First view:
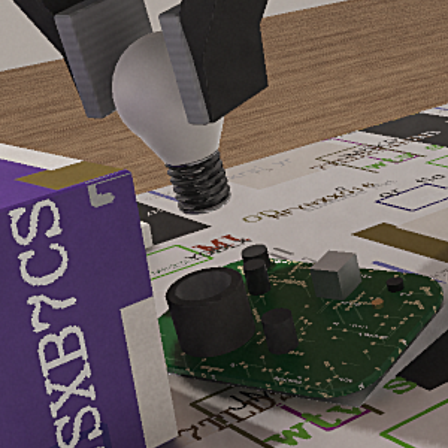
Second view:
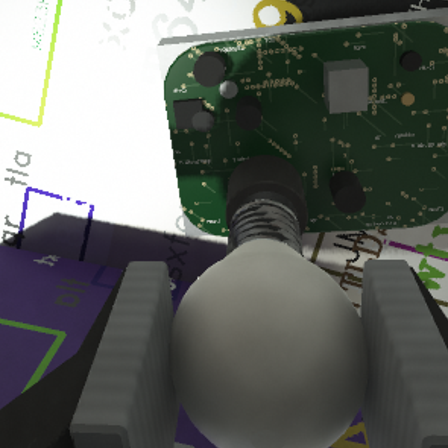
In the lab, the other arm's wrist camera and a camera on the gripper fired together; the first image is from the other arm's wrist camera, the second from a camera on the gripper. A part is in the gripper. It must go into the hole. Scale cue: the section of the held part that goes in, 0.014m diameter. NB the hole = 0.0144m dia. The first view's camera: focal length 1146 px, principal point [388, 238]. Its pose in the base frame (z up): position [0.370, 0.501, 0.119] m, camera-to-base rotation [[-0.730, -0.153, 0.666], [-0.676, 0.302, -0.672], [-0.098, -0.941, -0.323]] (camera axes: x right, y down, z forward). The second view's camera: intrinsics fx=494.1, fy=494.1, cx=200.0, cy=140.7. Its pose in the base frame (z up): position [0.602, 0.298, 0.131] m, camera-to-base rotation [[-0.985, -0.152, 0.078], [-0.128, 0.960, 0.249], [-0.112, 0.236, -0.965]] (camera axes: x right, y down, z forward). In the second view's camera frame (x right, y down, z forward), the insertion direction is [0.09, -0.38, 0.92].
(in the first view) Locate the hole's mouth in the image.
[203, 285]

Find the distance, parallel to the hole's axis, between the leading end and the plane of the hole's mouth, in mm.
18.6 mm

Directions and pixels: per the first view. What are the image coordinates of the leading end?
[205, 202]

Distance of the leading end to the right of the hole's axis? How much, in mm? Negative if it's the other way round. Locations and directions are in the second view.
-0.6

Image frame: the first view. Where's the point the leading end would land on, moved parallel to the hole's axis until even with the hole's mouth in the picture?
[223, 267]

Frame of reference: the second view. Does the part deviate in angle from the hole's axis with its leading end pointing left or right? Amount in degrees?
Right, 1 deg

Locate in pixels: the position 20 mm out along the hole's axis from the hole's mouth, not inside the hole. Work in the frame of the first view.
[183, 214]

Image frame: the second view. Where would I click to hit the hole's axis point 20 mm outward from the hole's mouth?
[269, 270]

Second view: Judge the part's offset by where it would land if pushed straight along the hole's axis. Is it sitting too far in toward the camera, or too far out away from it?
Too far in toward the camera

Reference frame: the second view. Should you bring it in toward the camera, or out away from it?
Out away from it

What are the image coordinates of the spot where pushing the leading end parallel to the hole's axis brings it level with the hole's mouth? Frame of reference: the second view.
[262, 184]

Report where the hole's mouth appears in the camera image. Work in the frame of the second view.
[266, 218]

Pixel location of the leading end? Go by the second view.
[264, 227]

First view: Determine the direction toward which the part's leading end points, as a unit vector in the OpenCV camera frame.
[0.20, 0.87, 0.45]

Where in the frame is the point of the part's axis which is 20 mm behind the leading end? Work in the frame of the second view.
[265, 297]

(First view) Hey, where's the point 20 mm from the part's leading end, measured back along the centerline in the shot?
[183, 129]

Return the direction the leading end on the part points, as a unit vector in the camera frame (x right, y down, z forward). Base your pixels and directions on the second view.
[0.11, -0.40, 0.91]
